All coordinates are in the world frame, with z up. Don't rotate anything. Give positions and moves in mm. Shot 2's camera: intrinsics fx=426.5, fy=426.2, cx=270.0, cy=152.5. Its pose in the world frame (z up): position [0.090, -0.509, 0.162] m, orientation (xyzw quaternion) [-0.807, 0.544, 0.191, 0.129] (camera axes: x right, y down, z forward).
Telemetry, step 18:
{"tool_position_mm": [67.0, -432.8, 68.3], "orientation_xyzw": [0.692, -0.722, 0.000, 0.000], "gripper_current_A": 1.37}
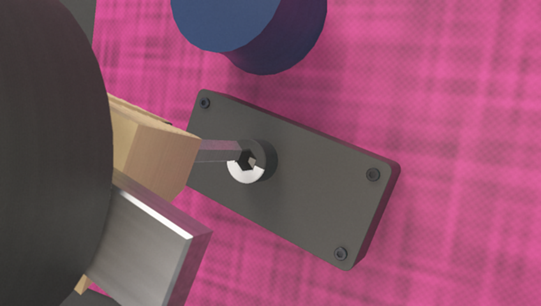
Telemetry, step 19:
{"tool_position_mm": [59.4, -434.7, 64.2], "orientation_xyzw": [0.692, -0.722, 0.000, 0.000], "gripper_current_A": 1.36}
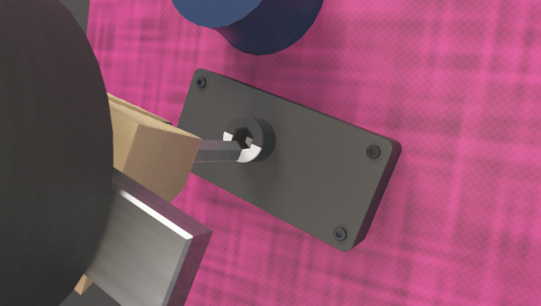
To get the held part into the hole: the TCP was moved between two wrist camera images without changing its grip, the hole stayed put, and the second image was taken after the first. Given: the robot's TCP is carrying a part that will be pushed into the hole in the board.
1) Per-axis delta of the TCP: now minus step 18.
[-7.6, -1.9, -4.1]
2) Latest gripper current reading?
1.36 A
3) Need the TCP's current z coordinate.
64.2
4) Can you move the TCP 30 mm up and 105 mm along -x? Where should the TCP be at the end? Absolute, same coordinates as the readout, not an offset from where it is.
[-45.6, -434.7, 94.2]
